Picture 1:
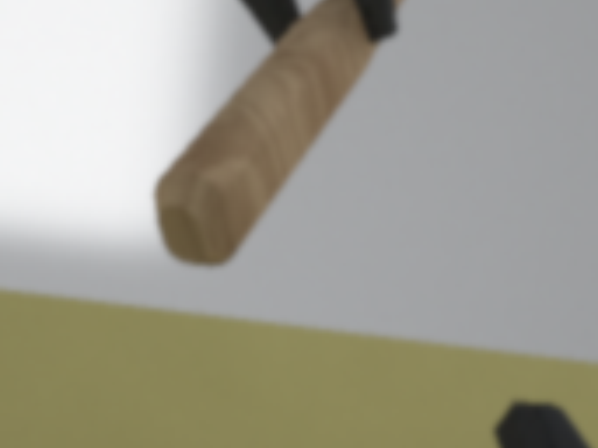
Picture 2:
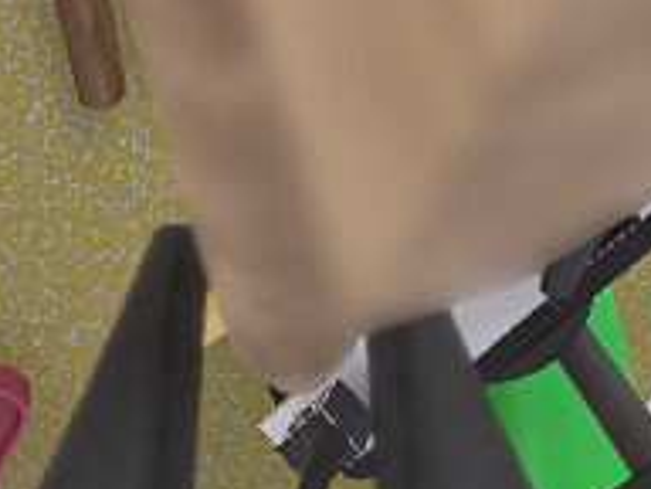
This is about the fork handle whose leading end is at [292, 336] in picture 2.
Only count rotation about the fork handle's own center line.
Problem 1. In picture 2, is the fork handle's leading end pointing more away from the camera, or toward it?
away

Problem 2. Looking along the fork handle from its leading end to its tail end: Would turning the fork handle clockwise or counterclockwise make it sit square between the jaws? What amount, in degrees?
counterclockwise, 17°

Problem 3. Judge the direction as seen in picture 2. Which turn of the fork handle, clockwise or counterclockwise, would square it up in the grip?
clockwise

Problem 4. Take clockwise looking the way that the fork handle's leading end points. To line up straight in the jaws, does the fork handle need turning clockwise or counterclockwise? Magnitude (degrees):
clockwise, 17°
